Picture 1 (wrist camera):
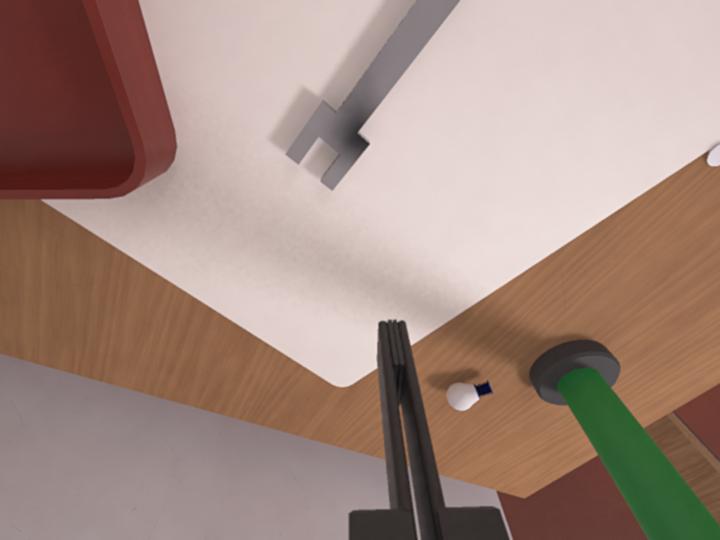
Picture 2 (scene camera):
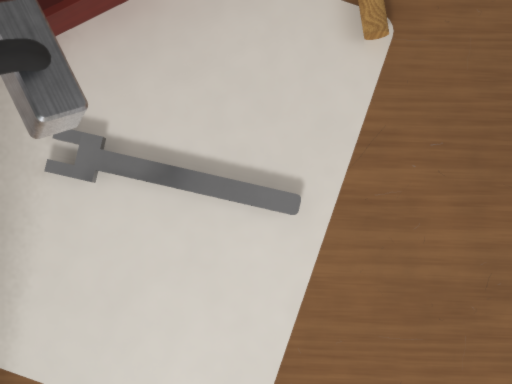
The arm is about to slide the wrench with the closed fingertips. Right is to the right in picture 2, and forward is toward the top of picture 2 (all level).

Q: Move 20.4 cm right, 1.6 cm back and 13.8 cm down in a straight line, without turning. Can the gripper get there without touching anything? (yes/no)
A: yes
